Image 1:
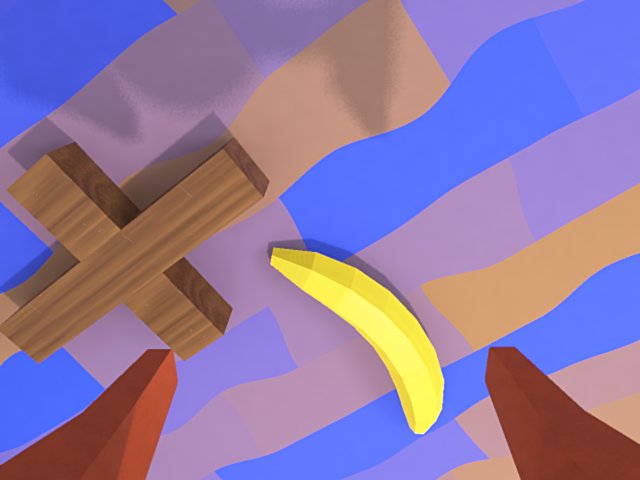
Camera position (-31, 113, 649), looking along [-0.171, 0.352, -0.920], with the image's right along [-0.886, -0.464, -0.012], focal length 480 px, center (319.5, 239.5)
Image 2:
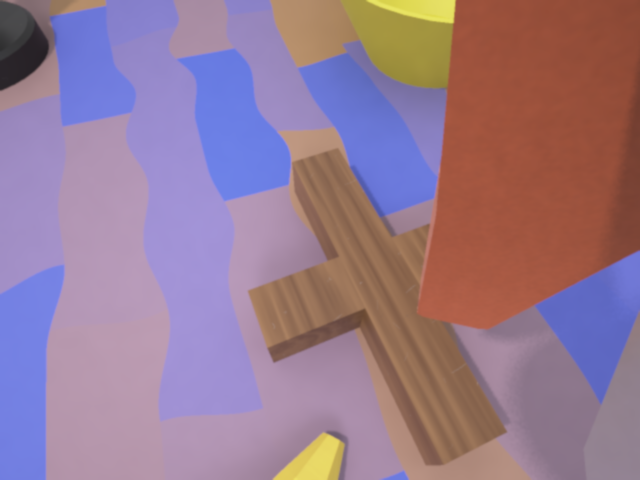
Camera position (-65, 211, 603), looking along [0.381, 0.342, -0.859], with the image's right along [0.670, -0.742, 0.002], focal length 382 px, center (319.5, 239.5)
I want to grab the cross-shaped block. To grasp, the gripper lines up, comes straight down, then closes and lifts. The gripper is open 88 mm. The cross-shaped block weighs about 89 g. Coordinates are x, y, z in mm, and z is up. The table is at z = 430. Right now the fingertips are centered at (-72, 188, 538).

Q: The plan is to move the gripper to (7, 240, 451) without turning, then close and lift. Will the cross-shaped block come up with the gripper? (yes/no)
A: yes

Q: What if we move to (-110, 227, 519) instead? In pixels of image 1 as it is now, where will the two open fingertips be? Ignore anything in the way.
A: (250, 451) and (494, 451)

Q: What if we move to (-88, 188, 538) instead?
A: (227, 386) and (532, 384)

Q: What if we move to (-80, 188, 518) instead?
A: (215, 335) and (487, 333)

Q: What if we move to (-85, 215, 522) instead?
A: (195, 408) and (455, 407)

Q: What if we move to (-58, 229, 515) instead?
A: (114, 394) and (364, 392)

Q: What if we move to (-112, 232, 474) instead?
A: (264, 381) and (459, 380)

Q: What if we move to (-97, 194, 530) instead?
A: (250, 394) and (533, 392)
